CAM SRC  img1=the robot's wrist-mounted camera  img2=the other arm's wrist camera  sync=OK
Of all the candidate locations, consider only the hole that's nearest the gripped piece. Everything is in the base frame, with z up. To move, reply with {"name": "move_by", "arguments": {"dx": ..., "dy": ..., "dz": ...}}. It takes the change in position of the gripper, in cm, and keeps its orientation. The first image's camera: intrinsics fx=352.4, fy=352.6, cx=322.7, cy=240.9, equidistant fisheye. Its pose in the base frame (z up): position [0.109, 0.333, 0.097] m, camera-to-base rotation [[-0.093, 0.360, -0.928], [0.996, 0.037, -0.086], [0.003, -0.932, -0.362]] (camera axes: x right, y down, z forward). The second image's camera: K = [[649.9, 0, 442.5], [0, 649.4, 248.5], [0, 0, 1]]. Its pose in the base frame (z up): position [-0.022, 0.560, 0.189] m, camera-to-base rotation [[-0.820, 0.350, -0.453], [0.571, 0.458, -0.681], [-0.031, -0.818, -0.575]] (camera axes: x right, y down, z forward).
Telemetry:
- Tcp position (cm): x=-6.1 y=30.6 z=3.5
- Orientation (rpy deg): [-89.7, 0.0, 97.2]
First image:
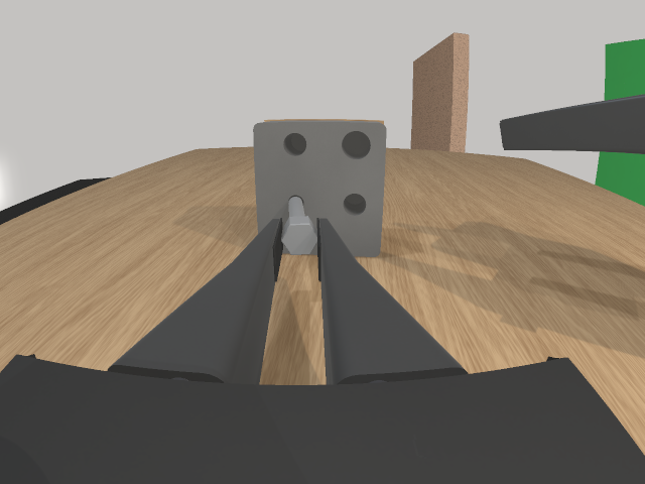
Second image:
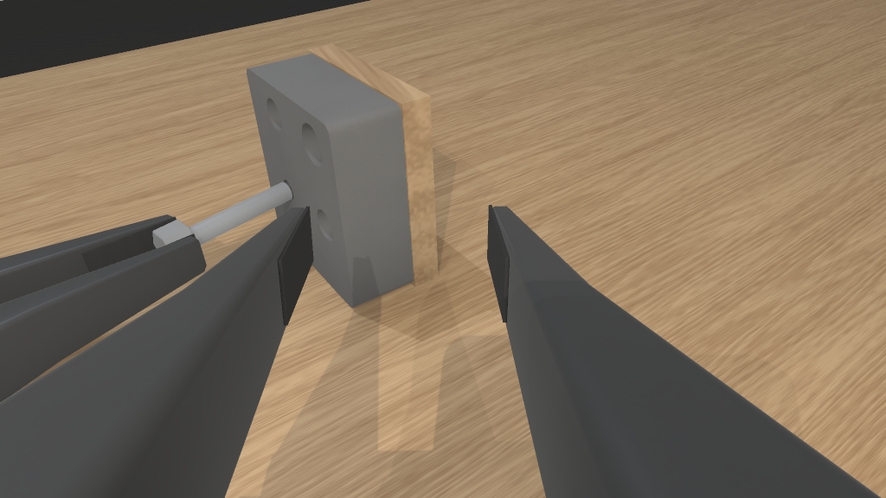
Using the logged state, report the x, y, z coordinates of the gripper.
x=-6.1 y=30.6 z=3.5

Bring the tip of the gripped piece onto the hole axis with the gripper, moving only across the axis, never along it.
{"name": "move_by", "arguments": {"dx": 0.0, "dy": 0.0, "dz": 0.0}}

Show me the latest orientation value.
[-89.7, 0.0, 97.2]
